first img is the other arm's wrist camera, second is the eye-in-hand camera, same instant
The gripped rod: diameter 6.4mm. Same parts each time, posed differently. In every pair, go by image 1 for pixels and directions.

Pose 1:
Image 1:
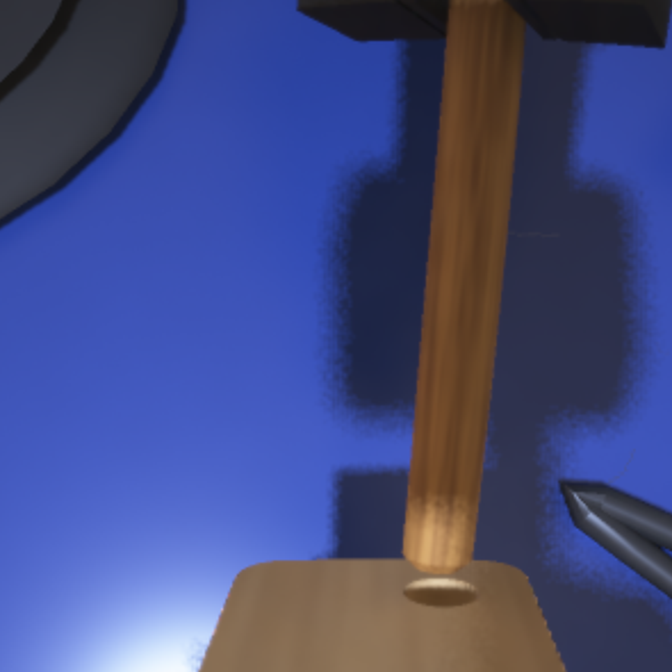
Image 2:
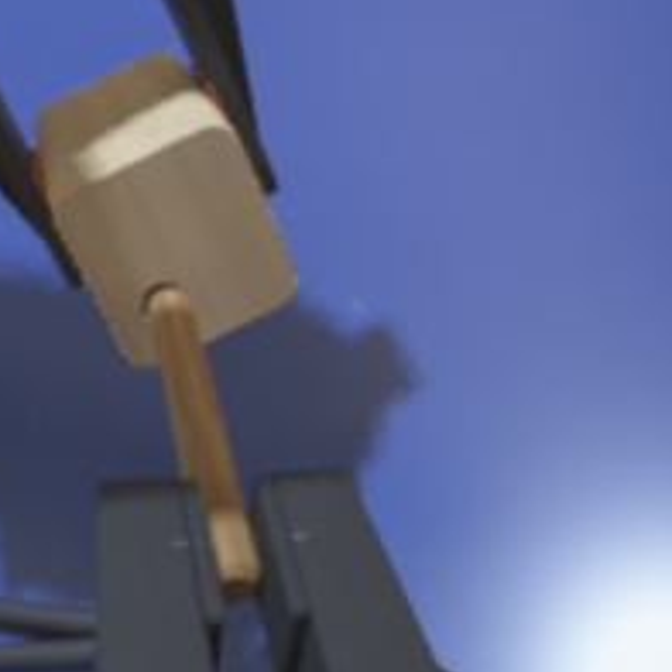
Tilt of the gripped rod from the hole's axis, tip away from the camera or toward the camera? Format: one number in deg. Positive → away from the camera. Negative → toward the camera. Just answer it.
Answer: -2.4
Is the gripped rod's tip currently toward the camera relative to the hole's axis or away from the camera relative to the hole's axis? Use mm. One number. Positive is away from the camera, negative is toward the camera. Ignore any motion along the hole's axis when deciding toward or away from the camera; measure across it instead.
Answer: -1.5
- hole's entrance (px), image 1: [441, 592]

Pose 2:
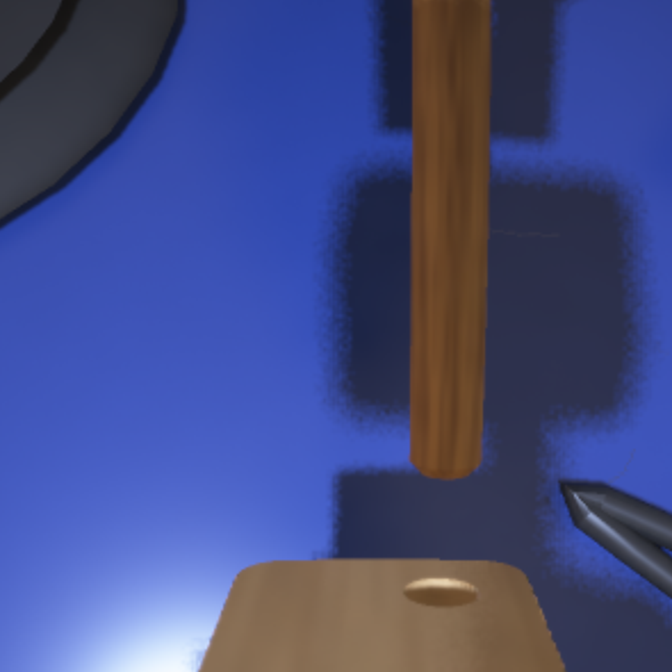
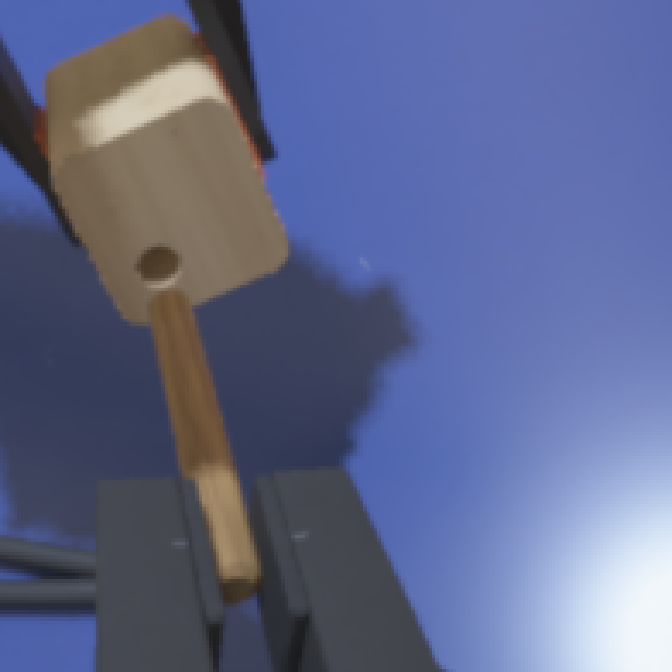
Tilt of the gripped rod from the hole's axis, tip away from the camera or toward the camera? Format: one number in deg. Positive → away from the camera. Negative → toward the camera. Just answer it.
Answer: 0.0
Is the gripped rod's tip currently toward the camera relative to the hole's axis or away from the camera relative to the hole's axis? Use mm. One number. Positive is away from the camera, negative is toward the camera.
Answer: 0.0
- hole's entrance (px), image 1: [441, 592]

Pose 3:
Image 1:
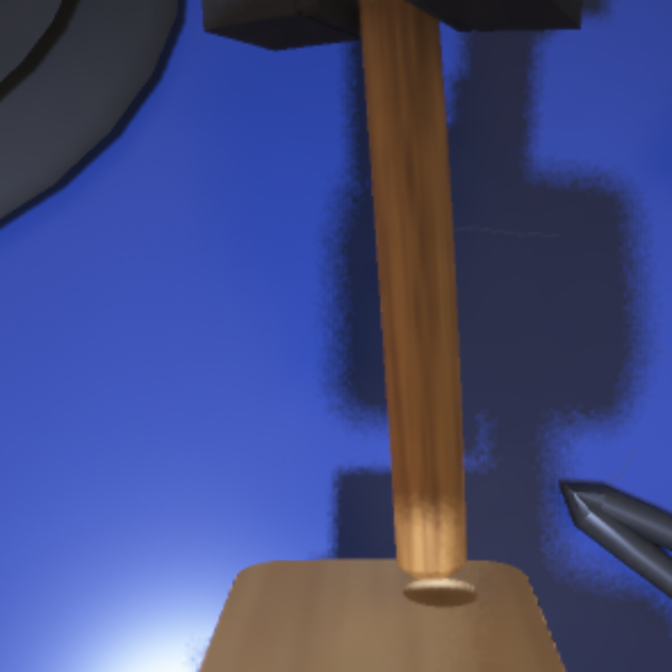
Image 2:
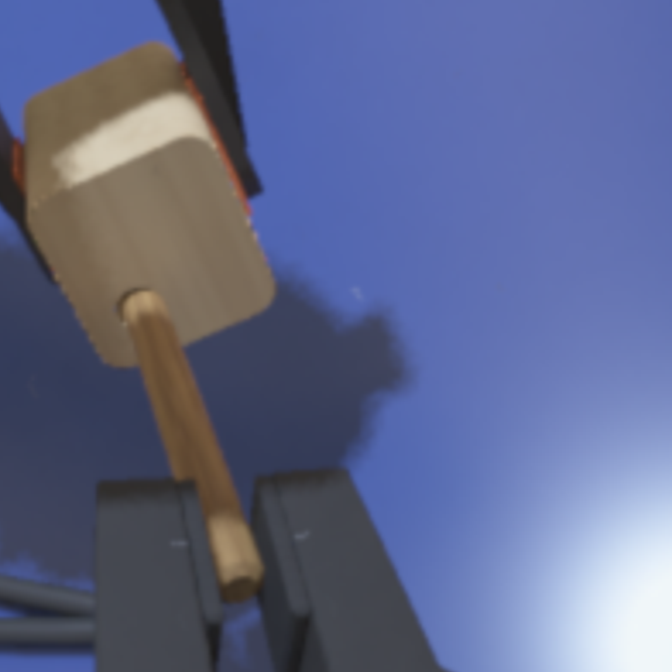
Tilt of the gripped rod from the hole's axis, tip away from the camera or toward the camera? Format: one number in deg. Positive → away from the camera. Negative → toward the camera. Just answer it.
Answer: -1.2
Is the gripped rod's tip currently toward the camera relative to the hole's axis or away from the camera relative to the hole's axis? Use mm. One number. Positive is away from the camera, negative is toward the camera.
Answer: -1.7
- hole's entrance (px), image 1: [441, 592]

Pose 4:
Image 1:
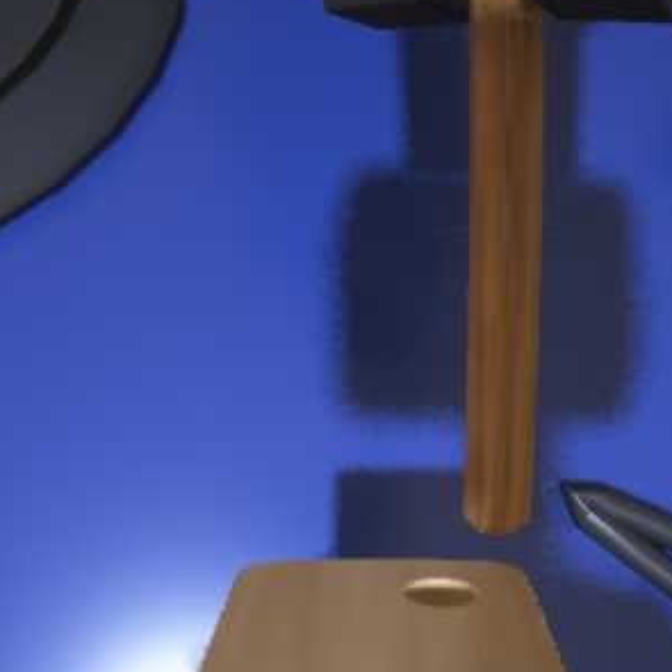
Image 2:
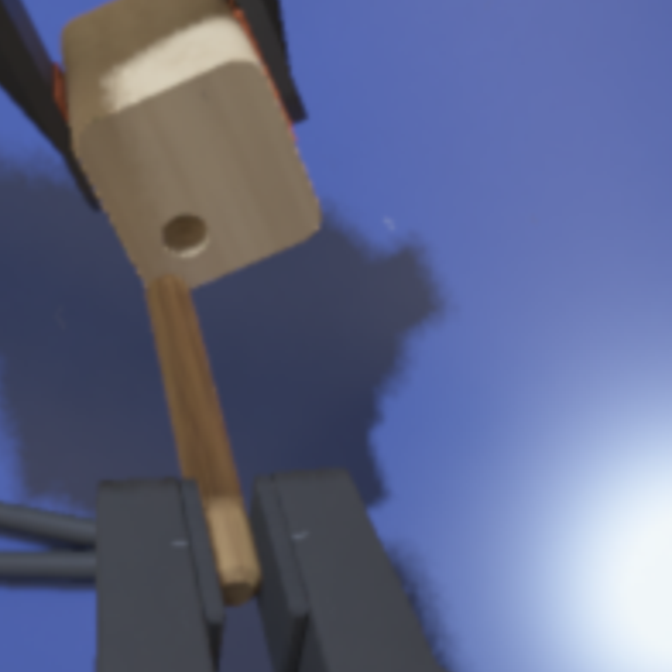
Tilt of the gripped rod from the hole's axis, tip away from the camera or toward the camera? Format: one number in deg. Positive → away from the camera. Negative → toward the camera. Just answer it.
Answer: -0.1
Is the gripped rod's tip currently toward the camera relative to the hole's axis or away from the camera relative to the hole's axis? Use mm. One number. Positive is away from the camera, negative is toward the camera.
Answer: 4.7
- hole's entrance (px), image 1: [441, 592]
